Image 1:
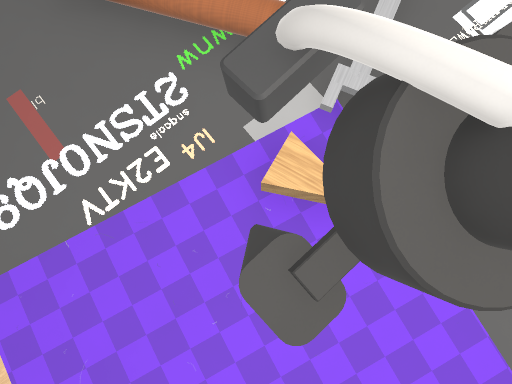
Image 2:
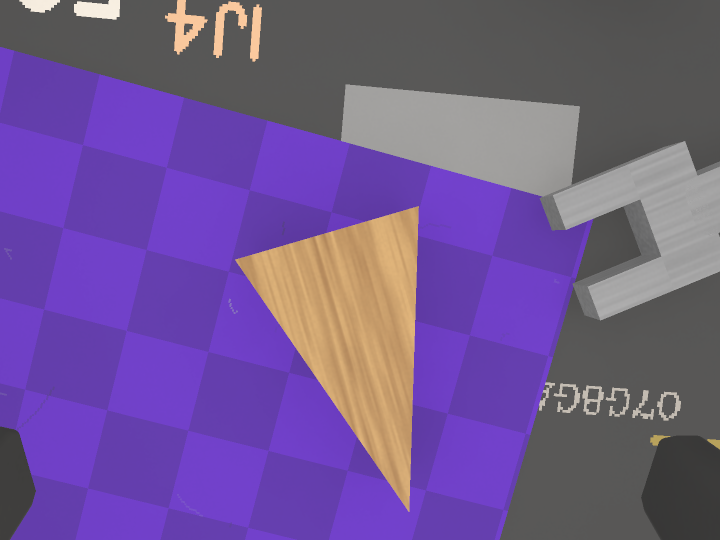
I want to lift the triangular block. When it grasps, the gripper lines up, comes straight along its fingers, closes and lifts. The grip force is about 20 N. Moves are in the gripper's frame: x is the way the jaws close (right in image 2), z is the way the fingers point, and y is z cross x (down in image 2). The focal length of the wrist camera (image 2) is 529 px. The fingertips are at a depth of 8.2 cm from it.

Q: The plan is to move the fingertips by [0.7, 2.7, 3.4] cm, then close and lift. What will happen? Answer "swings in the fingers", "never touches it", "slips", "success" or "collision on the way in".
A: success

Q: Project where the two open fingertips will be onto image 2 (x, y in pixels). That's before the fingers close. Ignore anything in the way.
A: [168, 446] and [579, 452]

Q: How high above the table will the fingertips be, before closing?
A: 1.5 cm
